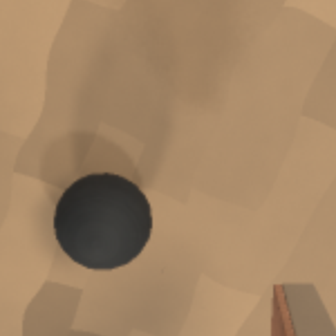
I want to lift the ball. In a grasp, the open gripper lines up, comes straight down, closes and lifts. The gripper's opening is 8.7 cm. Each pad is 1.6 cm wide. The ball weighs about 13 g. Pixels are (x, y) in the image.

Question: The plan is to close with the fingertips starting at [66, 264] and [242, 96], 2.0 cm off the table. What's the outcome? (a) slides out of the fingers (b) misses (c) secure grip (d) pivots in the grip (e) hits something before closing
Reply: c
